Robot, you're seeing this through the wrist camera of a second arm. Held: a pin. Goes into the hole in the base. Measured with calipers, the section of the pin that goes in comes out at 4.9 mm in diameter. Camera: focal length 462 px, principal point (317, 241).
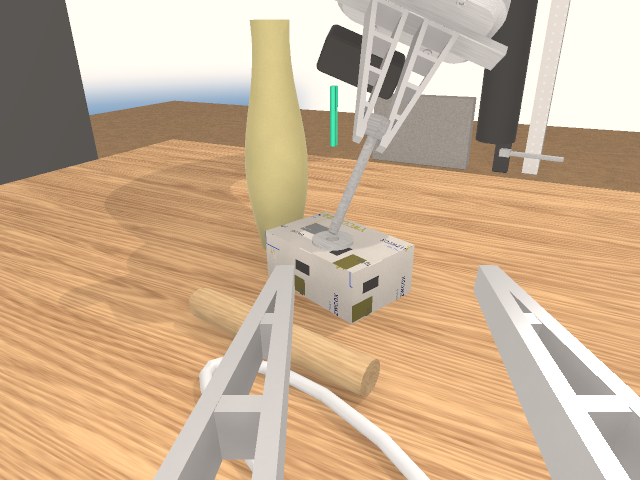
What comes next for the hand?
Swing the pin's rear end 22° left and 14° to the near side, pivoting on its leading end. Shift the pin 4.2 mm to the near side. Then push it straight in.

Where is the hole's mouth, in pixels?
(332, 238)

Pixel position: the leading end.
(332, 233)

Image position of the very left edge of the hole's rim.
(326, 238)

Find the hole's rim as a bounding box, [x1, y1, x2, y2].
[326, 235, 339, 241]

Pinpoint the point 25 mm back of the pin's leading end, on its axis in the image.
(351, 186)

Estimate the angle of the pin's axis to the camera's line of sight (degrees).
81

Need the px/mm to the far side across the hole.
0.8

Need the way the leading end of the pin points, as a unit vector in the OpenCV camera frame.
[-0.38, 0.91, 0.18]

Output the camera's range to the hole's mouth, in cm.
22.6 cm

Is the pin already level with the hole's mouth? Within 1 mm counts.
yes

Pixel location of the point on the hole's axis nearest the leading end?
(332, 236)

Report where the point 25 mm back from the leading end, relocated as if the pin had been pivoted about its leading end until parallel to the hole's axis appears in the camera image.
(332, 185)

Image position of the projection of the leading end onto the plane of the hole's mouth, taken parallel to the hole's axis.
(332, 235)
